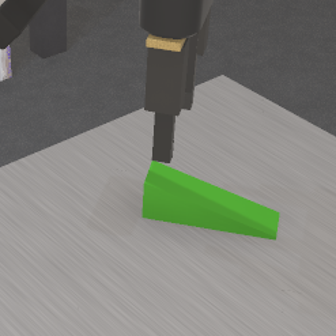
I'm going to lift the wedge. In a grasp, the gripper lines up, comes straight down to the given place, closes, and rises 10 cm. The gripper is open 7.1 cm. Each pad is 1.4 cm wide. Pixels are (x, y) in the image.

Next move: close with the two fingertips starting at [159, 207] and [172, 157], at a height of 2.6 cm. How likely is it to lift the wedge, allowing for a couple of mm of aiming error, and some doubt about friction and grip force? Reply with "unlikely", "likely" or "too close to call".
likely
